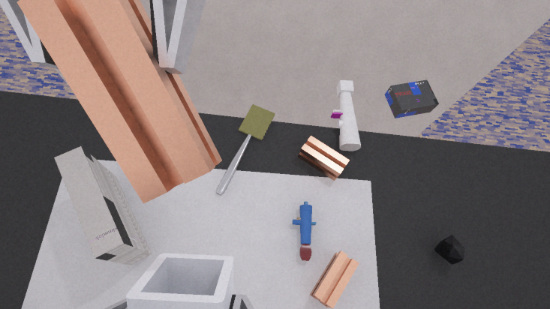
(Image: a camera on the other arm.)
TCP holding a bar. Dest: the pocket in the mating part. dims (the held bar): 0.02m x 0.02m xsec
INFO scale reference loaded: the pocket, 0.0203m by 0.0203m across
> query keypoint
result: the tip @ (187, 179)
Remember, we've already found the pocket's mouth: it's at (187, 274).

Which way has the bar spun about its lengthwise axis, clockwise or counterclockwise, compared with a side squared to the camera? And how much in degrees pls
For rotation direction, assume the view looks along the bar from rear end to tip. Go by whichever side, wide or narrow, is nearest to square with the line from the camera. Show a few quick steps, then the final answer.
Across its tip, its midline runs from (158, 193) to (217, 165)
Square to the camera, that would run from (155, 196) to (217, 164)
So it's rolled about 20° clockwise
Answer: clockwise, 20 degrees
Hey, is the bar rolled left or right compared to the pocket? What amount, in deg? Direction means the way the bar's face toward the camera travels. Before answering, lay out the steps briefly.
Across its tip, its midline runs from (158, 193) to (217, 165)
Matched to the pocket, that would run from (158, 193) to (217, 165)
So it's rolled about 0°
Answer: 0 degrees
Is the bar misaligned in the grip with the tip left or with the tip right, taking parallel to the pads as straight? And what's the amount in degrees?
right, 28 degrees
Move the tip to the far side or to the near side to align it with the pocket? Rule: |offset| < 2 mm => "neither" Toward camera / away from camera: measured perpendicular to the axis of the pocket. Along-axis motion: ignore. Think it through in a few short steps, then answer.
Tip at (187, 179), pocket at (187, 274)
Gap along the axis ≈ 29.3 mm
Pushed straight in, it lands at (190, 268)
Its miss has a component of 5.0 px to the far side
Scale that way ≈ 1.62 px/mm
Offset = 5.0 / 1.62 = 3.1 mm
Answer: near side
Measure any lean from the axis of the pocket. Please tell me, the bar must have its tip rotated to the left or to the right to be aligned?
To the left.
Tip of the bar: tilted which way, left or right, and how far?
27° to the right
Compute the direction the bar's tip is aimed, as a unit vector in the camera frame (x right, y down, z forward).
[0.43, 0.86, 0.26]
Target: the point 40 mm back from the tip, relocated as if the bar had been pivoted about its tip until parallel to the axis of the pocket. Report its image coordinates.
(181, 23)
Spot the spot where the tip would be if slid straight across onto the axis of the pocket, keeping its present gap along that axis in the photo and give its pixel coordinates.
(183, 182)
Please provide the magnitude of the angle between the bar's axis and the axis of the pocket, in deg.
28 degrees
